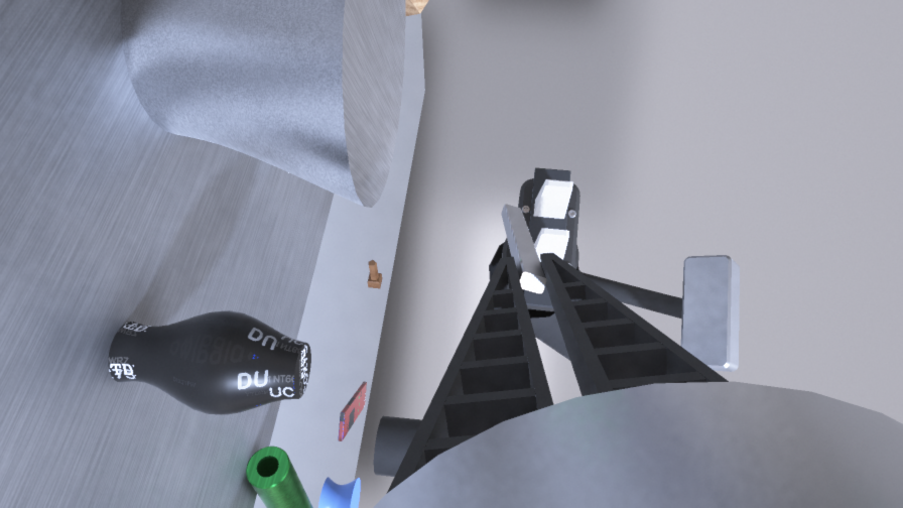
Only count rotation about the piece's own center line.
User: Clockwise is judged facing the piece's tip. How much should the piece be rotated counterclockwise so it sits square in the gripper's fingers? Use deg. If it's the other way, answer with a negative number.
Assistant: -23
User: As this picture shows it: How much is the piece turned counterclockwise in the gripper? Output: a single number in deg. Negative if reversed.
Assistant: -23
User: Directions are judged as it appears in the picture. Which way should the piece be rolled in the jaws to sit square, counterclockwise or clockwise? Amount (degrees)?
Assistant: counterclockwise, 23 degrees
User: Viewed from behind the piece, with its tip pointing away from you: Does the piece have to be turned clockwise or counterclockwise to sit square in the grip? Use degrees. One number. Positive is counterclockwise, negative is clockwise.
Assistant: 23
